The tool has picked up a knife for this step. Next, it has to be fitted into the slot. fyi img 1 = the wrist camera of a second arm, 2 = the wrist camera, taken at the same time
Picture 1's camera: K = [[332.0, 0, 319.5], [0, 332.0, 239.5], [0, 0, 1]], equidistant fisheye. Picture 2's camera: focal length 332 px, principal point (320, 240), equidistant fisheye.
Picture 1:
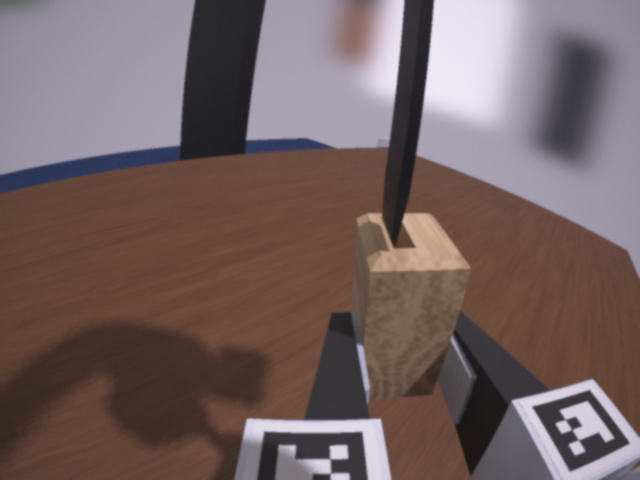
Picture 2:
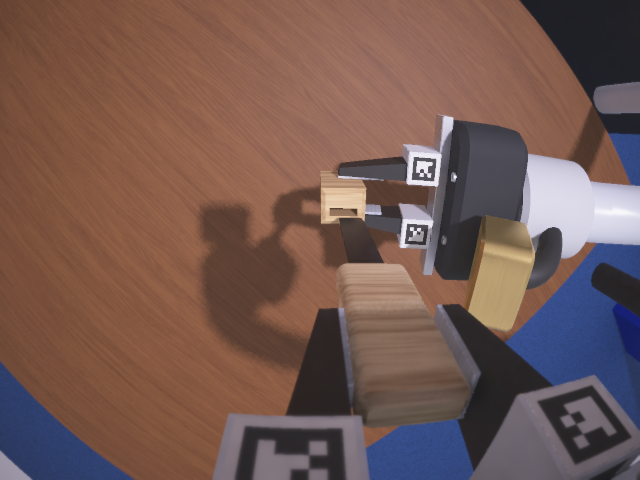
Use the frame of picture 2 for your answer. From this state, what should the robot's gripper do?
Tilt the knife's rear end 4 deg away from the camera, pivoting on its tip. Move the knife 2 mm left and 3 mm towards the camera. Then guide it straight in.
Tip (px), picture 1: (388, 227)
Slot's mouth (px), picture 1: (396, 231)
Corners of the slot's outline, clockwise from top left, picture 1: (380, 216), (399, 216), (416, 248), (393, 248)
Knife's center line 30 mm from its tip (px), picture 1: (412, 54)
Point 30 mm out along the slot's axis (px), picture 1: (407, 68)
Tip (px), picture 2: (350, 218)
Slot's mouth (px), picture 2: (343, 212)
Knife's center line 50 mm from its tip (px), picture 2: (365, 261)
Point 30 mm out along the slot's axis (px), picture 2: (349, 238)
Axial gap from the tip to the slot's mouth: 2 mm
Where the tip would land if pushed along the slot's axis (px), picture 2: (349, 216)
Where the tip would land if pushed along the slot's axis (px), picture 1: (387, 238)
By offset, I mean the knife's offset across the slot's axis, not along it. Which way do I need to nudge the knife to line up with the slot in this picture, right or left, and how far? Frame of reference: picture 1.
Right, 2 mm
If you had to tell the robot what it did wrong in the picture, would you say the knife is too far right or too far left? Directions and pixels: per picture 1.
I'd say it's too far left.
